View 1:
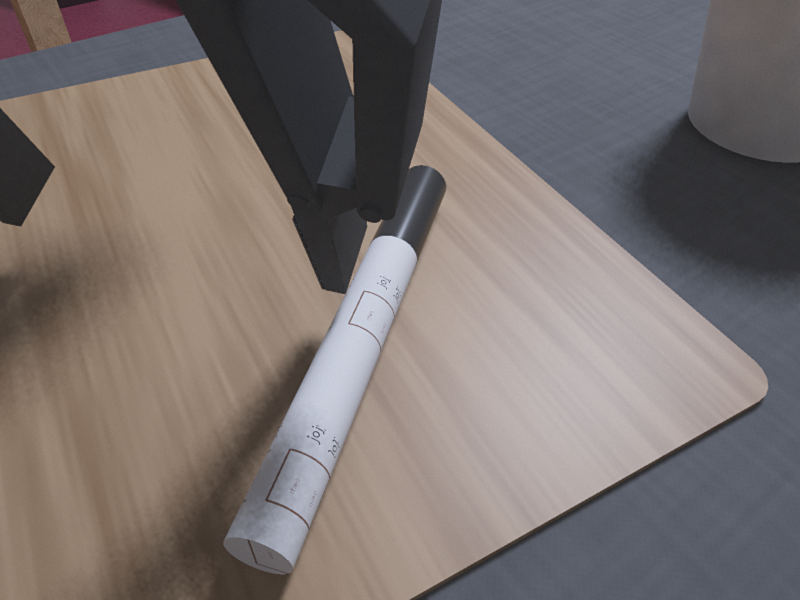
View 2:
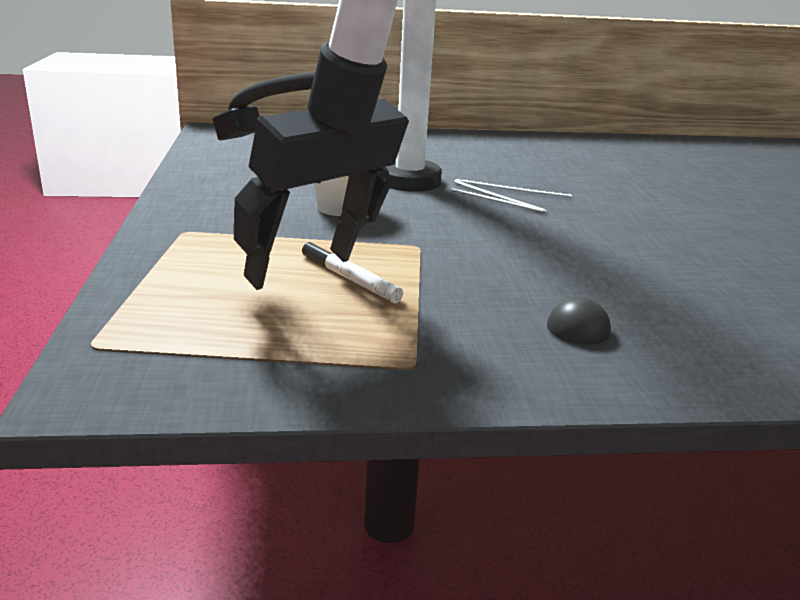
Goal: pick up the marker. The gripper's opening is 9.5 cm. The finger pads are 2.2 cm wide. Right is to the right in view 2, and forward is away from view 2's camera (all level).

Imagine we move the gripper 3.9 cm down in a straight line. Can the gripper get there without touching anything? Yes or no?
No
